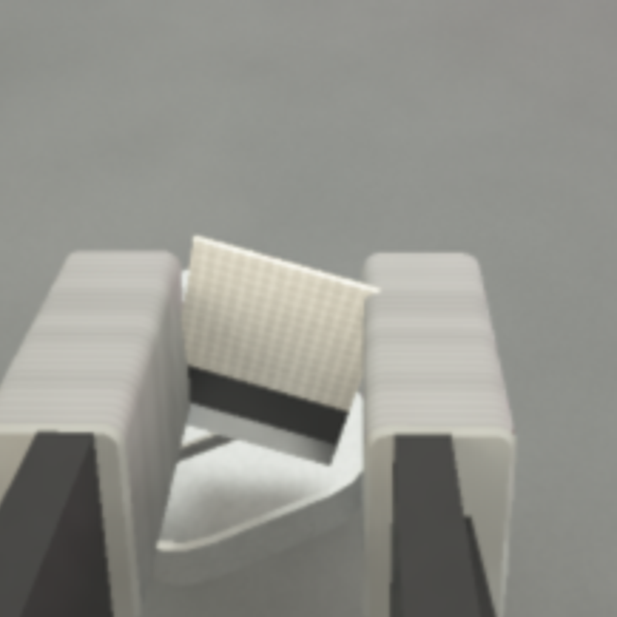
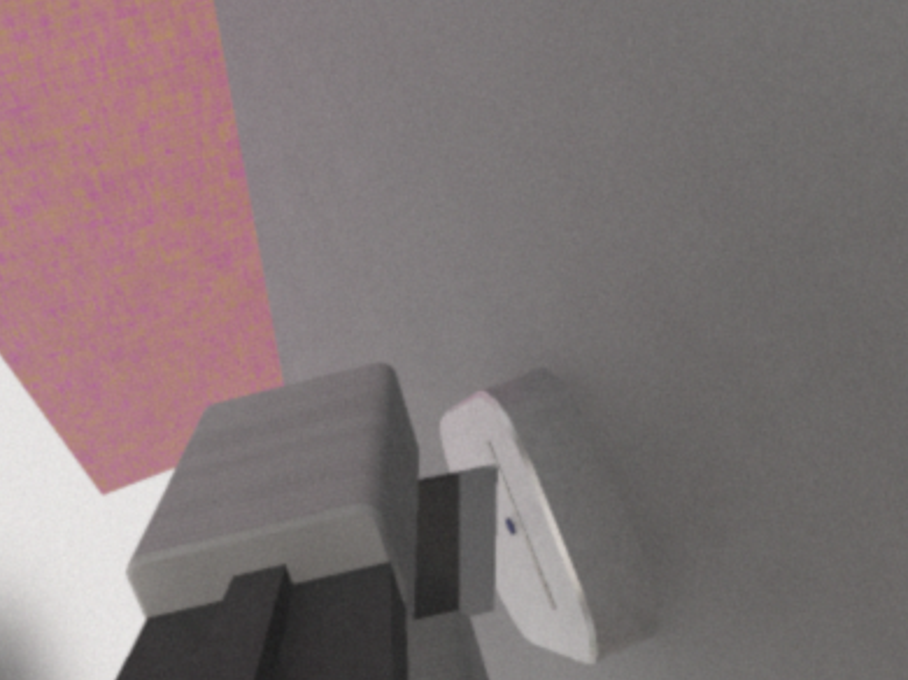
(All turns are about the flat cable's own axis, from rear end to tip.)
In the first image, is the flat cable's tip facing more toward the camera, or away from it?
Away

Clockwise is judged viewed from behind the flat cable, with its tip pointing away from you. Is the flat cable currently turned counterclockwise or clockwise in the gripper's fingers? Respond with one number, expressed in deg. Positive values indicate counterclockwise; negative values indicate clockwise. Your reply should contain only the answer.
-11

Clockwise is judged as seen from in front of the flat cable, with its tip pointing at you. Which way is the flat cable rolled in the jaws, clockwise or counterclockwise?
Counterclockwise

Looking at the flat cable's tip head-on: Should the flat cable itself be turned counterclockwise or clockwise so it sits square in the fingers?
Clockwise

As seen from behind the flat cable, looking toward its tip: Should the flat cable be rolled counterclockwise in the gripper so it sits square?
Yes
